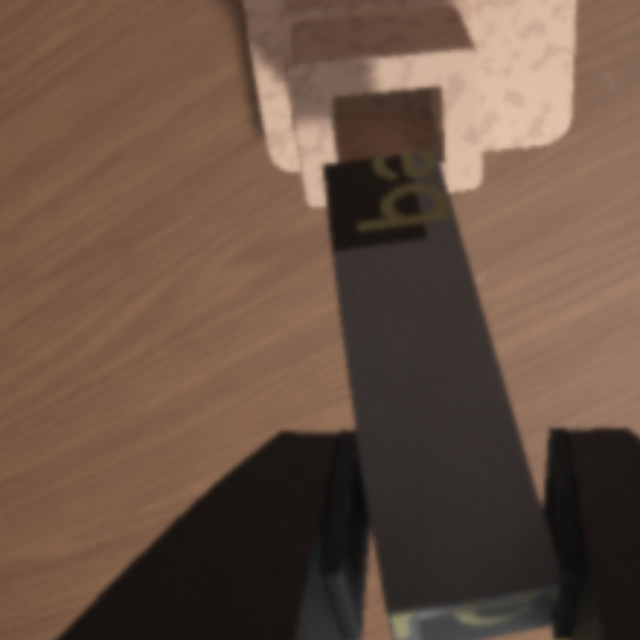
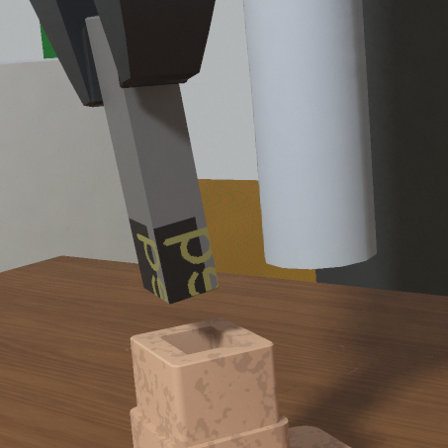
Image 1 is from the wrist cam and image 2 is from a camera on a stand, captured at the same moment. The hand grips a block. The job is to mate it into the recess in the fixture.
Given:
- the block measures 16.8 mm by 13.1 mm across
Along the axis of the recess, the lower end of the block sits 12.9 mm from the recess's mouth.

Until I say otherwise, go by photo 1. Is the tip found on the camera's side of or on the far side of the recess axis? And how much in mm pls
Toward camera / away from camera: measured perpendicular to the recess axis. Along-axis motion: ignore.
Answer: Far side, 3 mm
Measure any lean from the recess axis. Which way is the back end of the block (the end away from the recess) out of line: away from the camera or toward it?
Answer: Away from the camera
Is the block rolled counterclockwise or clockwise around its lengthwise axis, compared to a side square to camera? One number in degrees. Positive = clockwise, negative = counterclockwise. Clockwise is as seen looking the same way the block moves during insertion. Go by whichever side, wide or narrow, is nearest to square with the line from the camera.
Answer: +4.9
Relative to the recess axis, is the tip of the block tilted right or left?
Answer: Left
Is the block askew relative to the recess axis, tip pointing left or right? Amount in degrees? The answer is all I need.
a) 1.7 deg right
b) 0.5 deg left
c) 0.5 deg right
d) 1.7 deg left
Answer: d
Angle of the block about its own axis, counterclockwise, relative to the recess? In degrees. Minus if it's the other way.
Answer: -0.7
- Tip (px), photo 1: (381, 189)
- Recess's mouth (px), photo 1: (388, 131)
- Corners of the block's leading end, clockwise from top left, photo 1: (321, 162), (436, 148), (437, 214), (331, 229)
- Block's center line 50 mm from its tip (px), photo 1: (442, 481)
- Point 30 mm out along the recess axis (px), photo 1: (407, 239)
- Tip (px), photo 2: (180, 288)
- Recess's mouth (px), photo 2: (199, 339)
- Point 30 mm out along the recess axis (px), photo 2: (188, 219)
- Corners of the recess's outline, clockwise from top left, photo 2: (158, 336), (210, 325), (242, 342), (187, 354)
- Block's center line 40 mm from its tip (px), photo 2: (147, 128)
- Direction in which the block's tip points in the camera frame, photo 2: [0.18, 0.95, 0.27]
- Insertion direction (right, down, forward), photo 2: [0.08, 0.98, 0.18]
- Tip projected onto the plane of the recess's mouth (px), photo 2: (185, 339)
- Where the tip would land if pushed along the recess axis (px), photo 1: (376, 147)
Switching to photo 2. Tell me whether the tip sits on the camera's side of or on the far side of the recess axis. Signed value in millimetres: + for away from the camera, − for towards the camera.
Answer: +1
